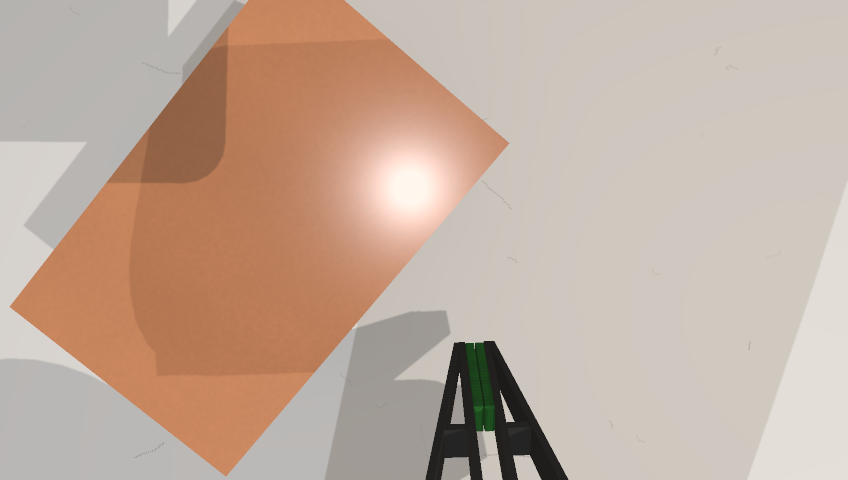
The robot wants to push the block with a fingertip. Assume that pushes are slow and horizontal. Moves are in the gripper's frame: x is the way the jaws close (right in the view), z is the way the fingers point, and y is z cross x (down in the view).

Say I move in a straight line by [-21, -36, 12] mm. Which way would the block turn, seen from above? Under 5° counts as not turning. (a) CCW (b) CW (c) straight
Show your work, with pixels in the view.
The push goes from [474, 353] to [380, 203].
In the view, it goes mostly up.
The center of mass is at [297, 215]. Projected to the push's height, it's at [307, 213].
The push's line passes right of the center of mass.
Pushing up, right of the center of mass, turns it counterclockwise.
Answer: a

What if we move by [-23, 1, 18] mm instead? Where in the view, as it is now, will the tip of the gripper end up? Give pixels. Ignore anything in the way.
[387, 319]

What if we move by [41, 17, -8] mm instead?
[642, 422]

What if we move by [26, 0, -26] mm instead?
[611, 423]

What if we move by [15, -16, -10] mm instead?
[548, 317]
